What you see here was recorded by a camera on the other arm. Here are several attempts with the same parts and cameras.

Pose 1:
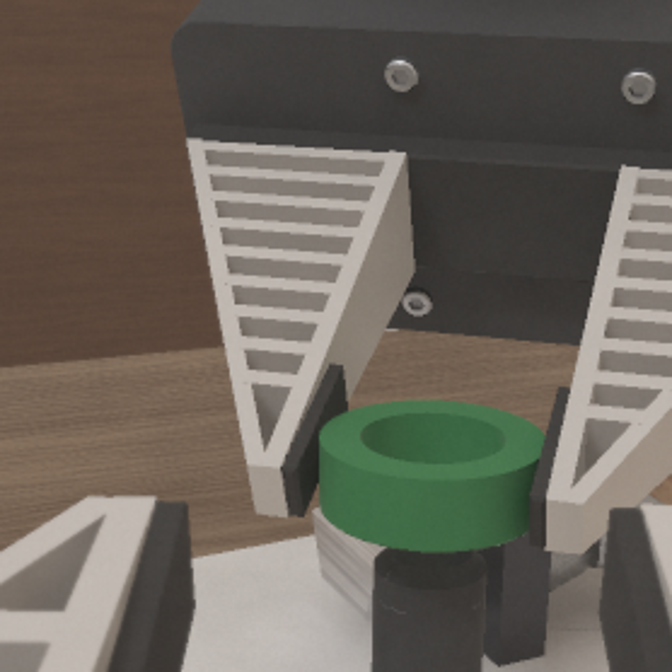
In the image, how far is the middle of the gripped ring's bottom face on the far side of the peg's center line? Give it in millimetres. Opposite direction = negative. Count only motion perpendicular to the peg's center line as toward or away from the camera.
-6.4
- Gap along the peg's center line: 9.0 mm

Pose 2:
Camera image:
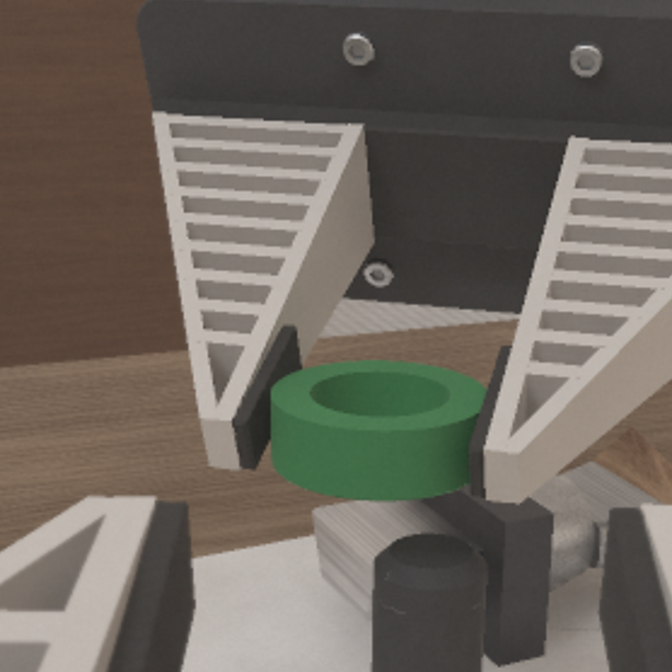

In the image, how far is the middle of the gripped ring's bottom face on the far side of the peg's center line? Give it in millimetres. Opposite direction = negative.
1.8
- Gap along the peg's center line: 11.7 mm

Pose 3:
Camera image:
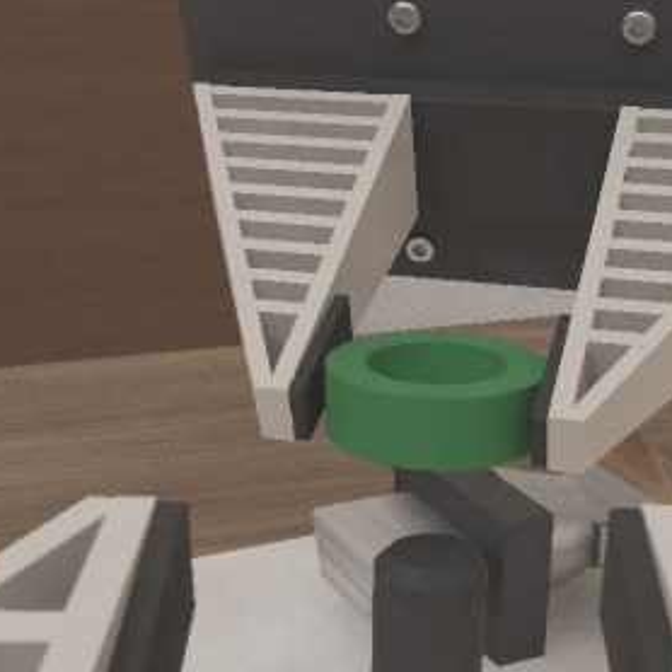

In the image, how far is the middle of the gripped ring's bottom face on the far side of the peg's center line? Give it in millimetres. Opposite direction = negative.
0.0
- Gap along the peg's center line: 16.5 mm

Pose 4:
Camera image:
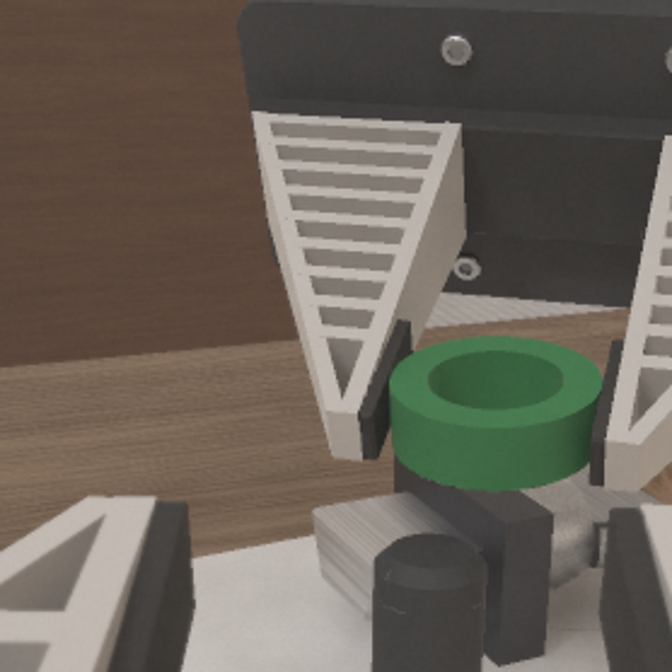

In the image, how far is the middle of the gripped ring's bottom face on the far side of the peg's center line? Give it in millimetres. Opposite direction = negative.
9.3
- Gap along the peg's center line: 12.0 mm

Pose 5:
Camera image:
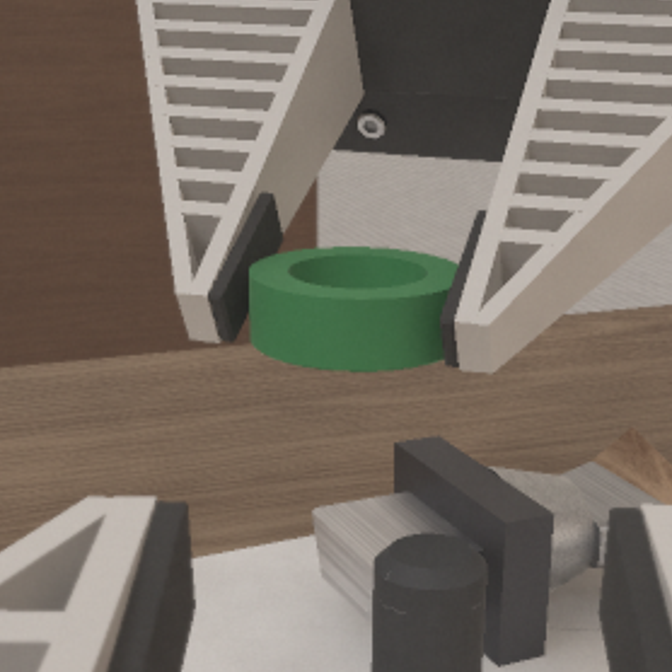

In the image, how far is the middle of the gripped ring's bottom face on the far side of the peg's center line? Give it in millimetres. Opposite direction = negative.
8.8
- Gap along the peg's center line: 25.5 mm

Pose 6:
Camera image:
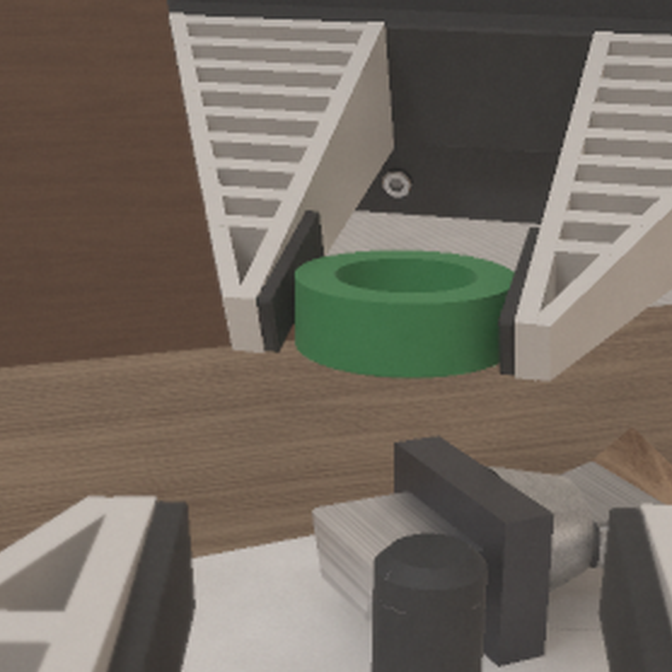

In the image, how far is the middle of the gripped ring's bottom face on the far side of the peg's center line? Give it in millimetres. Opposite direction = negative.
4.2
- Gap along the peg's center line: 26.3 mm

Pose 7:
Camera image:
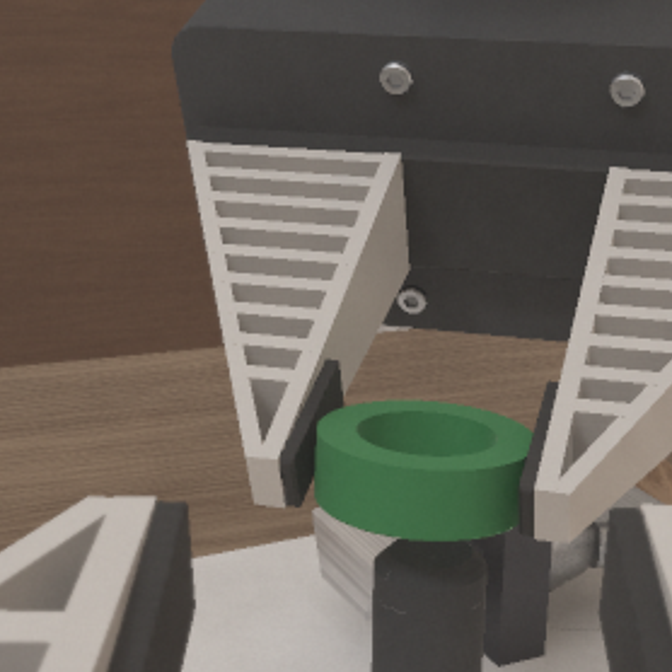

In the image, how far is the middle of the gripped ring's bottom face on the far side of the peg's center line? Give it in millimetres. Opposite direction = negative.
-1.1
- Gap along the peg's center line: 7.5 mm

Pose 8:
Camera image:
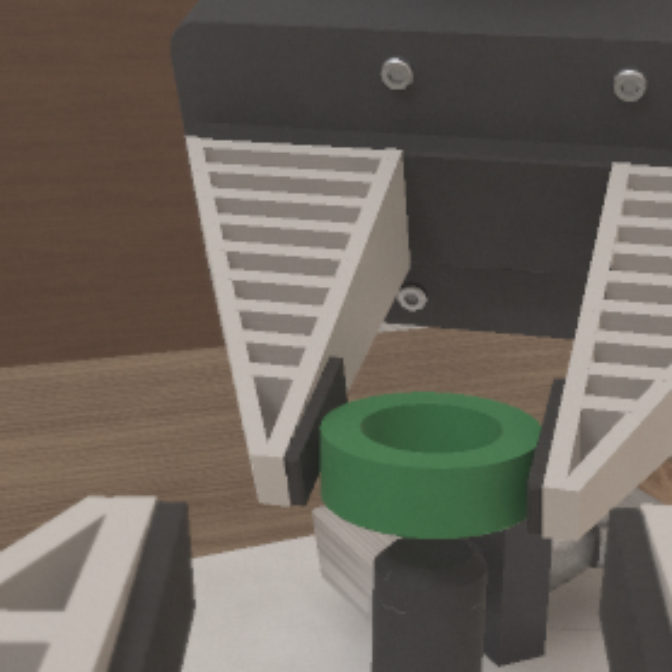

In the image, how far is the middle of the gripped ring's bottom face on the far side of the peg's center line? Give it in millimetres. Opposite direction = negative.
-2.1
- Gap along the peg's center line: 8.7 mm
